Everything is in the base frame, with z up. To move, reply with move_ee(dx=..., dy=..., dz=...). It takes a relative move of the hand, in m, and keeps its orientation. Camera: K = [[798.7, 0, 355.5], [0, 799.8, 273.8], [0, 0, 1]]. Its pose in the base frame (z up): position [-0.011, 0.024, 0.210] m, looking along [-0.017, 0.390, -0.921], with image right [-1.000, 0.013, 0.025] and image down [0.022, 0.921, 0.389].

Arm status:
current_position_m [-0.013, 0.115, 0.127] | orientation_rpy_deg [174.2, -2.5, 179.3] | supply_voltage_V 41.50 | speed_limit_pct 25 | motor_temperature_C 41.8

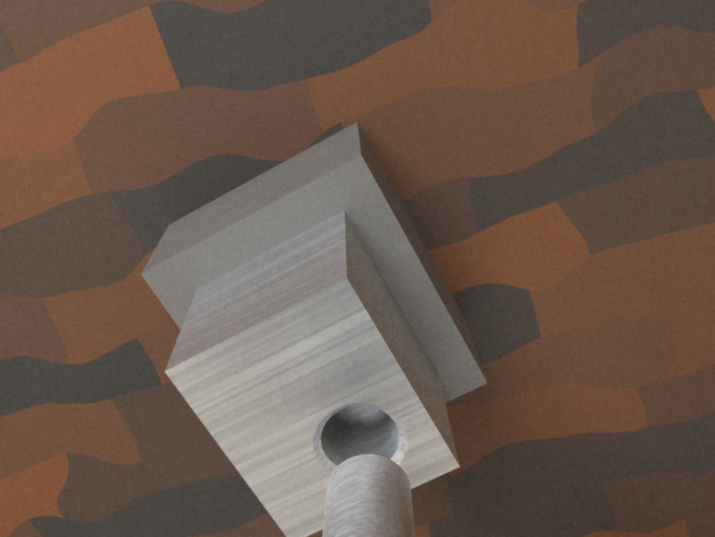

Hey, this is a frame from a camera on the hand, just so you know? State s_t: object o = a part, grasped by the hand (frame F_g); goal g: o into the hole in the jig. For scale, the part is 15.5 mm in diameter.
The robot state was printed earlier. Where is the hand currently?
[-0.013, 0.115, 0.127]
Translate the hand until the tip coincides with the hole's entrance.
move_ee(dx=0.001, dy=0.000, dz=-0.015)
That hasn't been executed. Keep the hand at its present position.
move_ee(dx=0.000, dy=0.000, dz=0.000)
